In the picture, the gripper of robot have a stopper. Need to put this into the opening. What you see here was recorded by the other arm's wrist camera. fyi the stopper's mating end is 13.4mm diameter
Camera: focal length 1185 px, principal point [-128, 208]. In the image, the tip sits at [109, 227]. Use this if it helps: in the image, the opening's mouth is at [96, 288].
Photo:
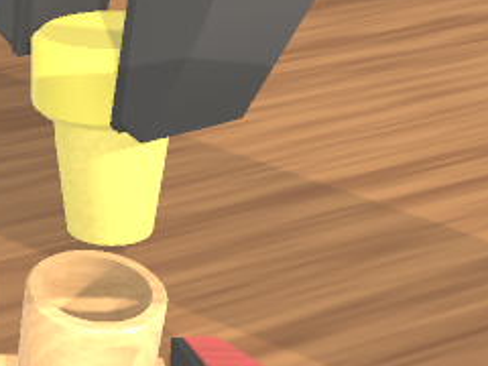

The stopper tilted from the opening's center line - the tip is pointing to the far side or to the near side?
near side
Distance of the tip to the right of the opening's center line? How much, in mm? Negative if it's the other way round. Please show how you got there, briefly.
Tip at [109, 227], opening at [96, 288]
Gap along the axis ≈ 10.0 mm
Pushed straight in, it lands at [100, 292]
Its miss has a component of 4.3 px right
Scale that way ≈ 7.94 px/mm
Offset = 4.3 / 7.94 = 0.5 mm
Final answer: 0.5
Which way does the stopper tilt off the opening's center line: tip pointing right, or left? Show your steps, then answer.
Tip at [109, 227]
20 mm back along its center line: [112, 71]
If it were straight, that would be at [131, 82]
The difference has a component of 20.5 px left
At about 8.8 px/mm, that's 20.5 / 8.8 = 2.3 mm
Its top leans asin(2.3 / 20) = 7° that way, so its tip points right
Final answer: right
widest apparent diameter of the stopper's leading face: 86 px
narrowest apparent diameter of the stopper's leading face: 35 px
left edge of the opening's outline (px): [41, 279]
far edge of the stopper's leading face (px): [112, 210]
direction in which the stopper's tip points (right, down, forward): [0.06, 0.92, 0.40]
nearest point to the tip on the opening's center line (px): [105, 223]
